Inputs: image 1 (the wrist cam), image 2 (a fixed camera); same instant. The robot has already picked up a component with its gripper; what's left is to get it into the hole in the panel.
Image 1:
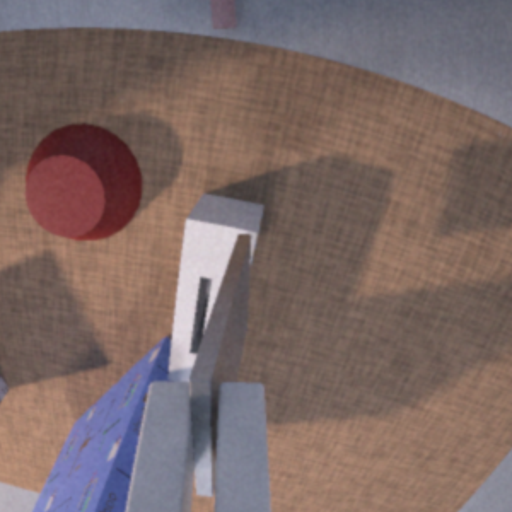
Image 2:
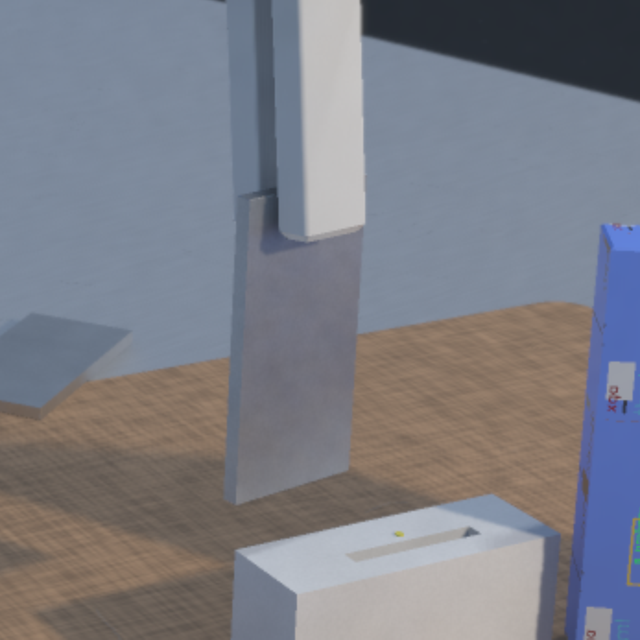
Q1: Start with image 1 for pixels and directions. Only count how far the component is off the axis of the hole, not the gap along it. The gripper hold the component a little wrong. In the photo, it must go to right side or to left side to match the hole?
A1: Left side
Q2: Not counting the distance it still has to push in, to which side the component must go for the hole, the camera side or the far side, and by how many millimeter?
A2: To the far side, 26 mm.
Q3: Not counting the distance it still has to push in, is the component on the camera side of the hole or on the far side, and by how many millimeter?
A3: On the camera side, 26 mm.
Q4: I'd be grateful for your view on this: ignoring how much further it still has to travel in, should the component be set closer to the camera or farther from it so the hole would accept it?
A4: farther
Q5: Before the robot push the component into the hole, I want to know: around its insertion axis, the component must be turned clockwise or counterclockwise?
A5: Clockwise
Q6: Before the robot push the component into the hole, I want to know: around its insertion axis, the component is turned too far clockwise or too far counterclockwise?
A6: Too far counterclockwise
